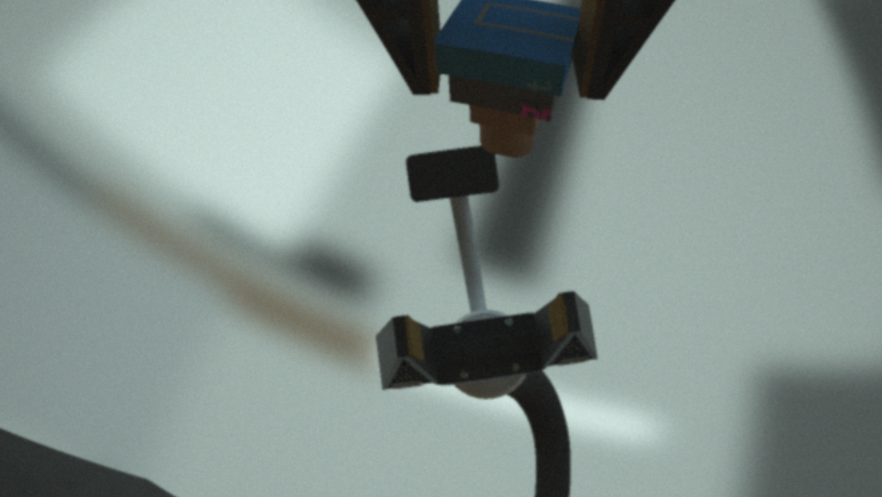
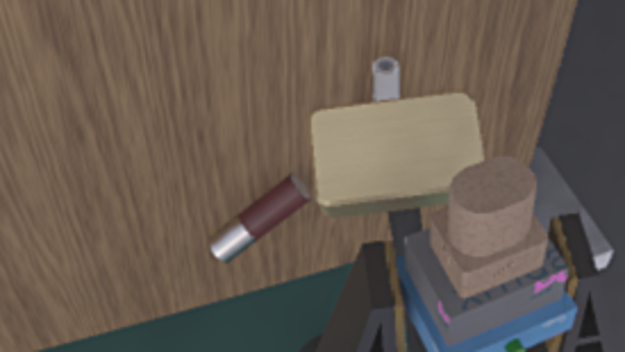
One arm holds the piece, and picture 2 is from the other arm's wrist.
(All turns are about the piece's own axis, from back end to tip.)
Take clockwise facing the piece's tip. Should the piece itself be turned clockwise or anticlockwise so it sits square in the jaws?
Clockwise

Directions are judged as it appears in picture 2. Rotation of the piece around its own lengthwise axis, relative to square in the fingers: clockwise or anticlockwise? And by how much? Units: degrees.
15° anticlockwise

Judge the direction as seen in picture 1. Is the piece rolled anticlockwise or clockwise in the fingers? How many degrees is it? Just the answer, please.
15° clockwise

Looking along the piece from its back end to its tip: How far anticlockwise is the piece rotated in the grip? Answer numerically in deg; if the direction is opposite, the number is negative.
-15
